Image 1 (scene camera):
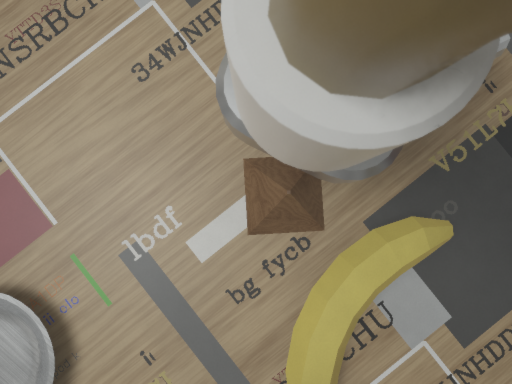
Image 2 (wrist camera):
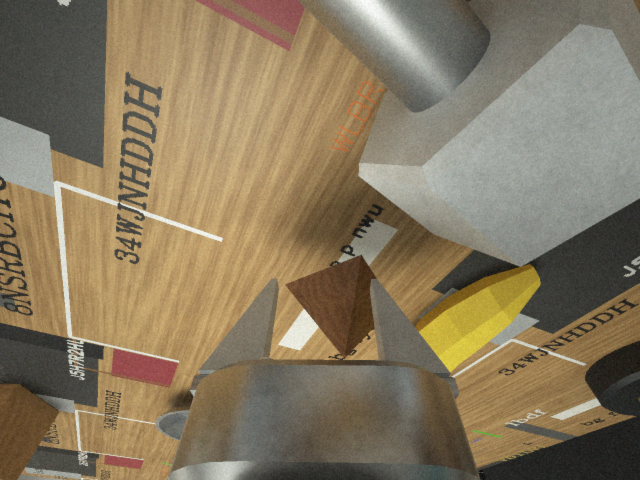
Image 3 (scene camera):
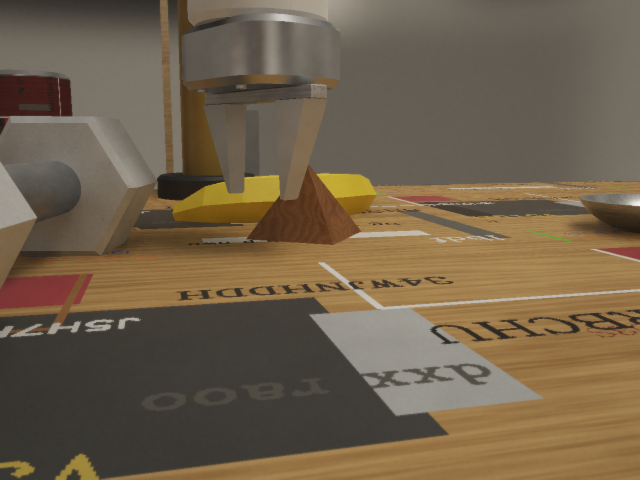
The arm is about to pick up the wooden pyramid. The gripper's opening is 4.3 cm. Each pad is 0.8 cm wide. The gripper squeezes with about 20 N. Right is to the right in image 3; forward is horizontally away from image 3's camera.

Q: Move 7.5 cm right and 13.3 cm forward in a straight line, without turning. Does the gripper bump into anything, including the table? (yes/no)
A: yes
